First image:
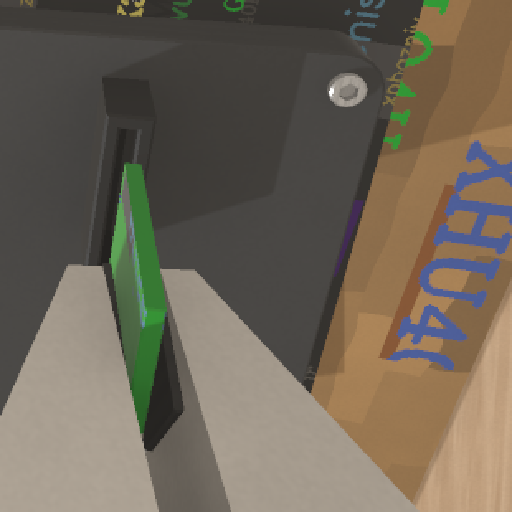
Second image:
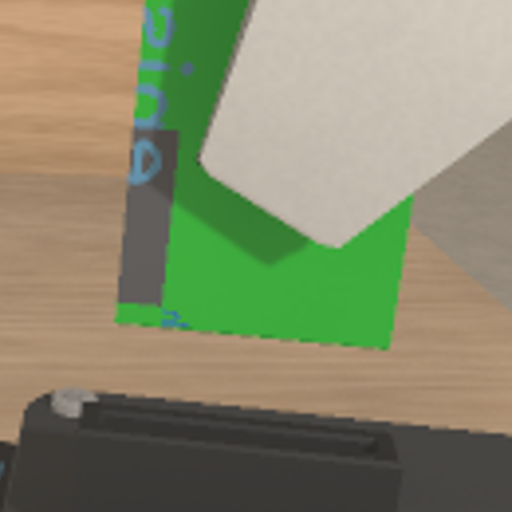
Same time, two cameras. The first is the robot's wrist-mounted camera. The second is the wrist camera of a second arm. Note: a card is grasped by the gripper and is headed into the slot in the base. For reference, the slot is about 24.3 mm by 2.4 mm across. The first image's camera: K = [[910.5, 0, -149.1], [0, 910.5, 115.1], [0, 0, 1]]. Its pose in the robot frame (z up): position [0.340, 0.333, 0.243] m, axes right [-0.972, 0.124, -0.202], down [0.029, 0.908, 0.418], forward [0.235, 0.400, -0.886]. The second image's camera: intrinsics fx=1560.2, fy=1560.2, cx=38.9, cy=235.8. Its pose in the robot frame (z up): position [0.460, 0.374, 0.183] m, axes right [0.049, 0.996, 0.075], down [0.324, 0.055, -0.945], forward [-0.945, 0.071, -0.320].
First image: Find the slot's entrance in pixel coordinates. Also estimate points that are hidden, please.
(117, 205)
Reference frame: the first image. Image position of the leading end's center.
(120, 240)
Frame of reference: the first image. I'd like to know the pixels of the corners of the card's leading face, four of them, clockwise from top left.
(124, 161), (141, 163), (117, 312), (102, 310)
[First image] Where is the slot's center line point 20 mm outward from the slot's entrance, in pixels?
(126, 284)
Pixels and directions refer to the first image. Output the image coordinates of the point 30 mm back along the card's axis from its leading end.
(137, 389)
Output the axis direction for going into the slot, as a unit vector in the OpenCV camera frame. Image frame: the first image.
[0.20, -0.42, 0.89]
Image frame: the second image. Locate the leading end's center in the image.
(250, 333)
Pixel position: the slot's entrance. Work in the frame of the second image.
(238, 430)
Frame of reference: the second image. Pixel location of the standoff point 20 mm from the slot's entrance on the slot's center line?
(265, 220)
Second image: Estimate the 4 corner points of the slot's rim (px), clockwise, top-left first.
(104, 411), (372, 439), (375, 451), (103, 422)
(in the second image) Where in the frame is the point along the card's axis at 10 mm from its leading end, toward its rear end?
(264, 225)
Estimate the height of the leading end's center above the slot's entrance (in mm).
9.6 mm
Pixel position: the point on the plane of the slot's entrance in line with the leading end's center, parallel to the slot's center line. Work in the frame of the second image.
(238, 431)
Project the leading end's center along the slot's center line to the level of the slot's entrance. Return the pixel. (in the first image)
(116, 204)
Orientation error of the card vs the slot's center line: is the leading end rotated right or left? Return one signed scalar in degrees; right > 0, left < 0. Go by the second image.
0
